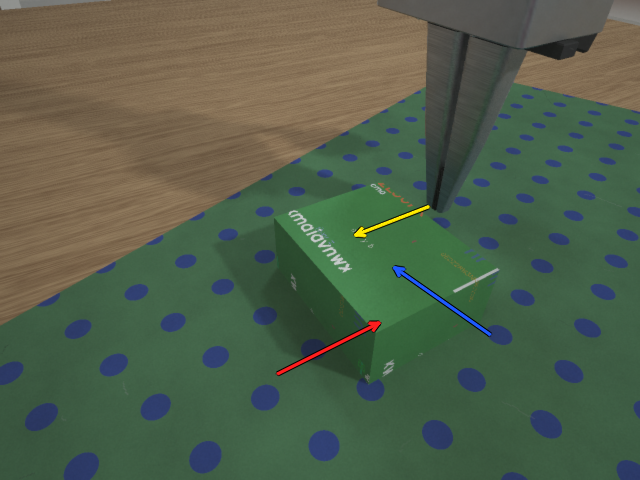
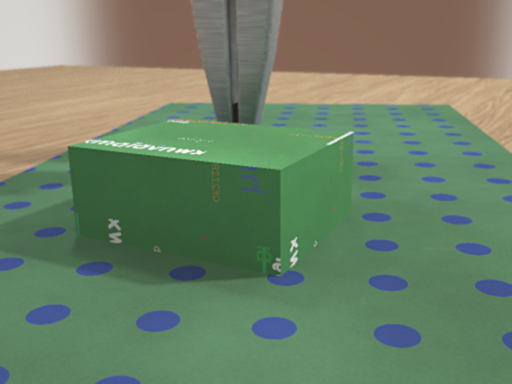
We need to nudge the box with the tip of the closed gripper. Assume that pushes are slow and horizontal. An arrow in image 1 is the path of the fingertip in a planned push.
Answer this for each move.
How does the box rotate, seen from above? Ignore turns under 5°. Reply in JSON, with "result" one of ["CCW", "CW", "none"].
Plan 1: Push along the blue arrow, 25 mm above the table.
{"result": "none"}
